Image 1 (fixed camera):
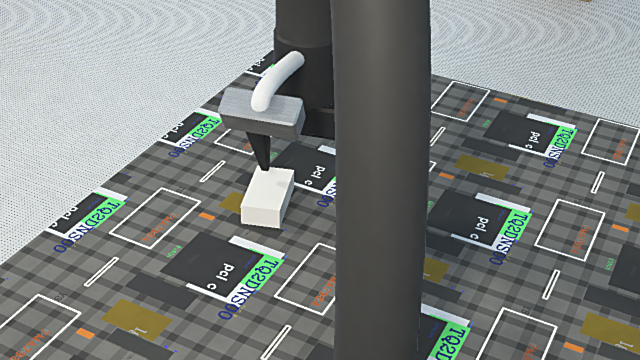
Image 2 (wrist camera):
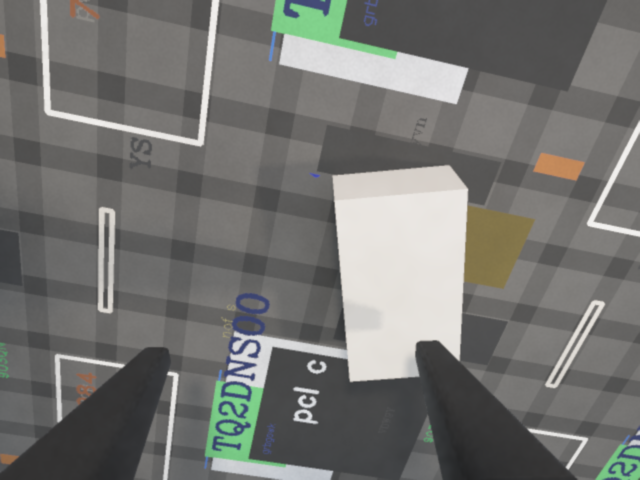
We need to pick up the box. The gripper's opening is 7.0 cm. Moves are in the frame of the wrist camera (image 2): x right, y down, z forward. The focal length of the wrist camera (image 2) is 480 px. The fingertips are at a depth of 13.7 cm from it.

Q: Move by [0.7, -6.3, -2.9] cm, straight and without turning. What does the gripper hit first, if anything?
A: Nothing

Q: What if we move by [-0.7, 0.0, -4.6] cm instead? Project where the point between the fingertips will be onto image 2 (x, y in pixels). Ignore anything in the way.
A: [240, 409]

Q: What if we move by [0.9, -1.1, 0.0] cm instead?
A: [323, 312]

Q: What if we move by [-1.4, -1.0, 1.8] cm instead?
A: [252, 309]

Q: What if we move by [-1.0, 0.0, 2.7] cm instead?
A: [268, 334]

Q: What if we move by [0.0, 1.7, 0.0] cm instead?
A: [292, 413]

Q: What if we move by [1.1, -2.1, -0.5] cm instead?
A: [332, 281]
